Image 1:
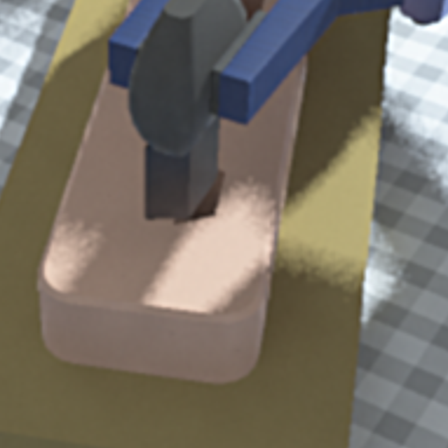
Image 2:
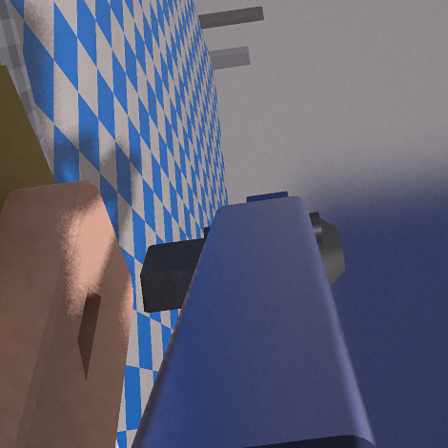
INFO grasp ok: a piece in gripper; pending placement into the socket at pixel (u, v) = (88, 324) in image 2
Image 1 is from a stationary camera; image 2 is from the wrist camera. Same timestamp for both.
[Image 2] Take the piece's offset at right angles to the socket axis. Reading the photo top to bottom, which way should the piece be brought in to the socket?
Toward the bottom
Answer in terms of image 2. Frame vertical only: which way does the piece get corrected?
Toward the bottom
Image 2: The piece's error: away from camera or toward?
Away from the camera.
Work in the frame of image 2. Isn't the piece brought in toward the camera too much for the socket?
No
